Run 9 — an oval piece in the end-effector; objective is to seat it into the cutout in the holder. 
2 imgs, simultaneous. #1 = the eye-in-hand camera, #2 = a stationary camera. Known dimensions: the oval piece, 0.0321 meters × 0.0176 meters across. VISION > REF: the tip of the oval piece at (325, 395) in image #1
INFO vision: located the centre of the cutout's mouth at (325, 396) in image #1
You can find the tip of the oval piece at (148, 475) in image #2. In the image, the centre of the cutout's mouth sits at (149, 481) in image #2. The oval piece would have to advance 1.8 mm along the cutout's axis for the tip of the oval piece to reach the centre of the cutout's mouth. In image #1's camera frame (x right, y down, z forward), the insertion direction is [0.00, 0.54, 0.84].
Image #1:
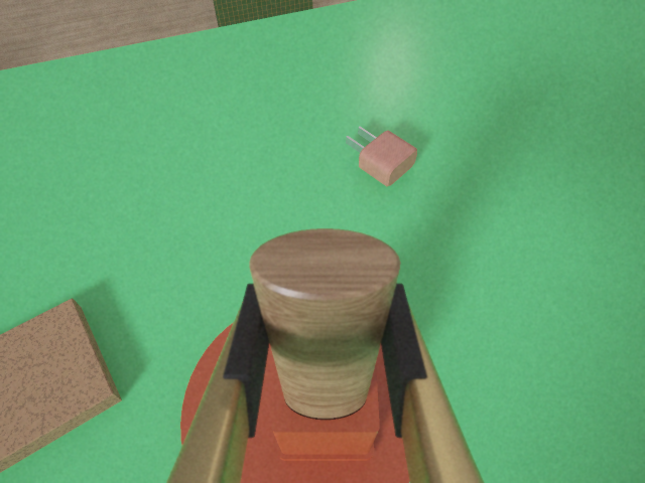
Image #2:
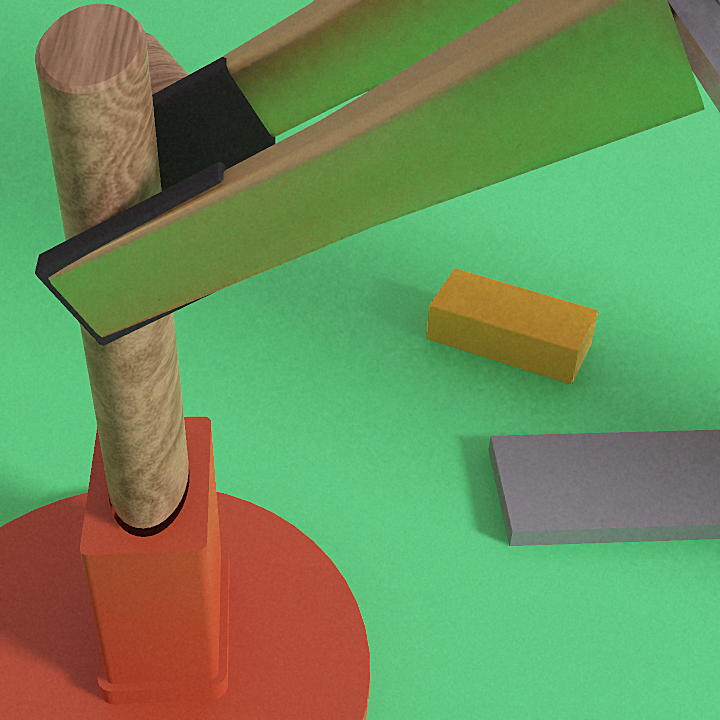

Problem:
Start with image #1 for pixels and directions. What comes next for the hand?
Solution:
It's lined up and straight, so slide it straight in.
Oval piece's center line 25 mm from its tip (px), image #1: (325, 375)
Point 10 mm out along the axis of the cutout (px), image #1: (325, 389)
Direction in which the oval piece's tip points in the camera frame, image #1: [0.00, 0.54, 0.84]
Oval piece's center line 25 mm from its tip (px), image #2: (137, 393)
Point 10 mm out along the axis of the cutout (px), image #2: (145, 449)
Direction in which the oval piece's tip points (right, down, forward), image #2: [-0.03, 0.75, 0.66]
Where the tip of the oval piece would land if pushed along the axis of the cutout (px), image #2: (149, 481)
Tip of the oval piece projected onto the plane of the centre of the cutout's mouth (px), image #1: (325, 396)

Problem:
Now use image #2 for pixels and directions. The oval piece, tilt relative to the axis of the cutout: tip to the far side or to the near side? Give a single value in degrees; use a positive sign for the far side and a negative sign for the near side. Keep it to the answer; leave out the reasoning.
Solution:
0
